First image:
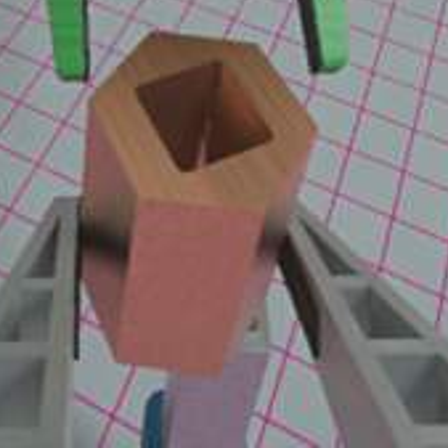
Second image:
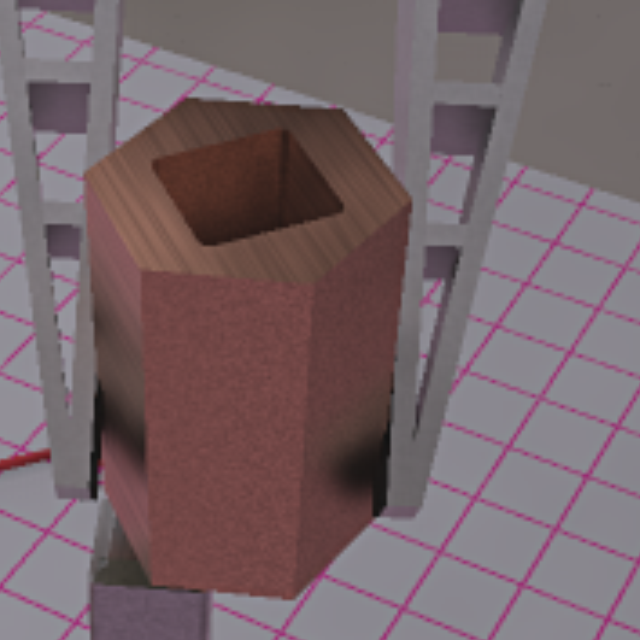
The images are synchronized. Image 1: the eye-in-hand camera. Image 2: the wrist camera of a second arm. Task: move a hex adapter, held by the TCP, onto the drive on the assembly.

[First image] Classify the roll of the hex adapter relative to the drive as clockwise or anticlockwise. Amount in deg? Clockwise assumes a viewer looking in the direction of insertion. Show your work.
Across its leading end, its midline runs from (94, 314) to (242, 252)
Matched to the drive, that would run from (88, 275) to (254, 288)
So it's rolled about 26° anticlockwise
Answer: 26° anticlockwise
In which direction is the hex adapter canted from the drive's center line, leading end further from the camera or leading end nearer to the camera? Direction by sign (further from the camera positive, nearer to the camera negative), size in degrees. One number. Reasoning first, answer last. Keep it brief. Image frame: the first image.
If it were straight, the hex adapter would be seen about 27° from end-on
It's seen about 29° from end-on
Its upper end leans 29 - 27 = 2° further from the camera, so its leading end points nearer to the camera
Answer: -2
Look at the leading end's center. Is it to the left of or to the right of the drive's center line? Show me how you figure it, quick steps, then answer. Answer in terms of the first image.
Leading end at (170, 282), drive at (226, 298)
Gap along the axis ≈ 4.4 mm
Pushed straight on, it lands at (168, 297)
Its miss has a component of 57.5 px to the left
Scale that way ≈ 6.87 px/mm
Offset = 57.5 / 6.87 = 8.4 mm
Answer: Left
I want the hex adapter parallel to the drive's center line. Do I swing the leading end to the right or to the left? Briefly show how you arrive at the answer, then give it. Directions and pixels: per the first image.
Leading end at (170, 282)
30 mm back along its center line: (194, 157)
If it were straight, that would be at (186, 161)
The difference has a component of 6.6 px to the right
At about 7.99 px/mm, that's 6.6 / 7.99 = 0.8 mm
Its upper end leans asin(0.8 / 30) = 2° that way, so its leading end points to the left
Answer: Right
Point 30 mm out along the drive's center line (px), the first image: (250, 182)
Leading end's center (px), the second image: (238, 505)
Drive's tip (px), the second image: (154, 531)
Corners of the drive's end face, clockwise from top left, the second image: (110, 491), (208, 499), (200, 571), (98, 563)
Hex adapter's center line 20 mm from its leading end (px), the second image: (242, 356)
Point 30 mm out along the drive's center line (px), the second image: (157, 302)
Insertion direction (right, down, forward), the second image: [-0.01, 0.63, 0.77]
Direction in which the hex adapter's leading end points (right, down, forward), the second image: [0.03, 0.62, 0.78]
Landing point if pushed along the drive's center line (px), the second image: (236, 535)
